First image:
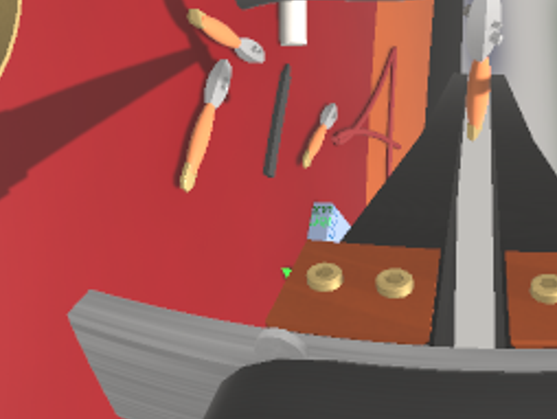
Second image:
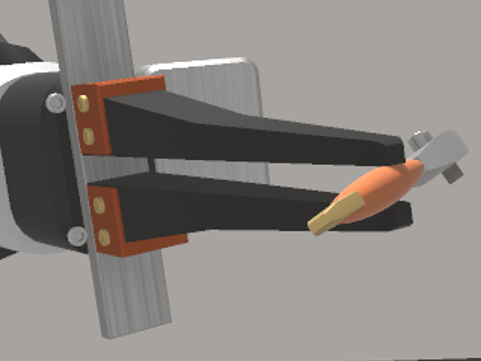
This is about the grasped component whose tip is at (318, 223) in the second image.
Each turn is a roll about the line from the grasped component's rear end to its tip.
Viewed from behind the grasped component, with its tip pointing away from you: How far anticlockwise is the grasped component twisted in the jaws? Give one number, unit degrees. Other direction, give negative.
-30
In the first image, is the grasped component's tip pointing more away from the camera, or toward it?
away
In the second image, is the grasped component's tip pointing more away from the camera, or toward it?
toward
